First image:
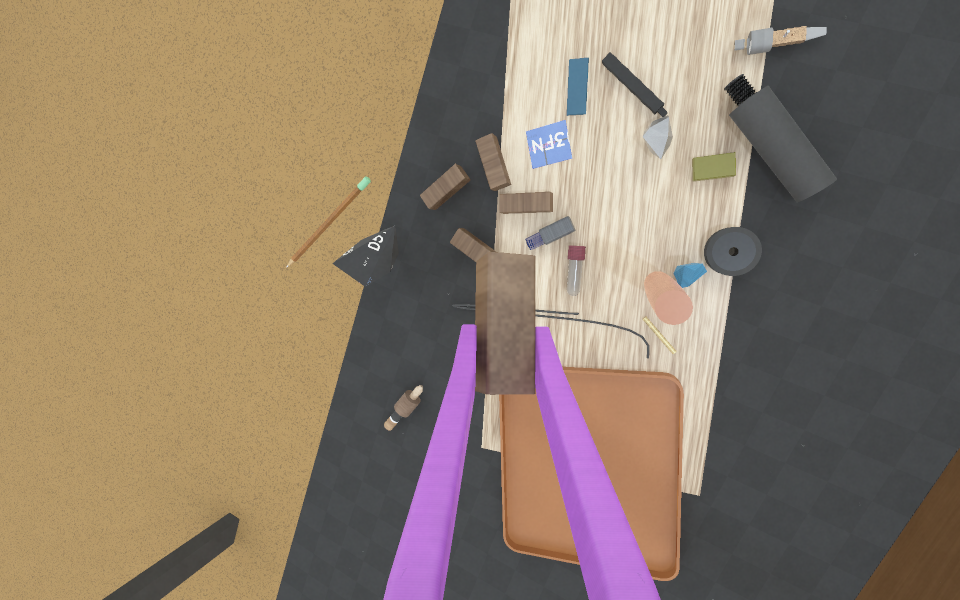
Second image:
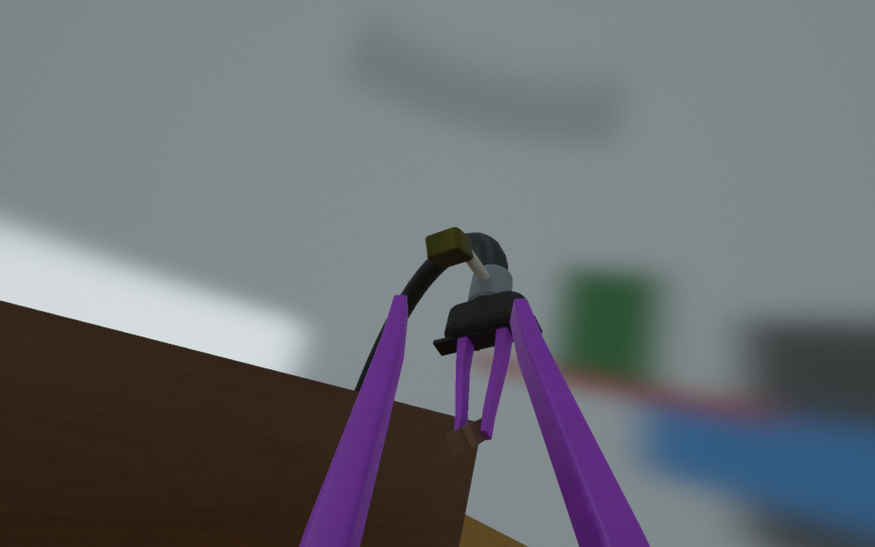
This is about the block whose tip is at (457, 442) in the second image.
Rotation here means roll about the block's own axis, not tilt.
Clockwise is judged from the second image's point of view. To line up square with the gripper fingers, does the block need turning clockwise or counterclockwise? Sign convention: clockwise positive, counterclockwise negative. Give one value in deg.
15
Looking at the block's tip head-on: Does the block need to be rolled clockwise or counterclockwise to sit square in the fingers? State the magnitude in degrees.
15° clockwise
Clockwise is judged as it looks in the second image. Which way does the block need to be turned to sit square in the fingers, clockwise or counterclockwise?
Clockwise
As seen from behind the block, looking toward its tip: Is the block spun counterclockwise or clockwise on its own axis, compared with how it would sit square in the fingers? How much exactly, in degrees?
15° clockwise
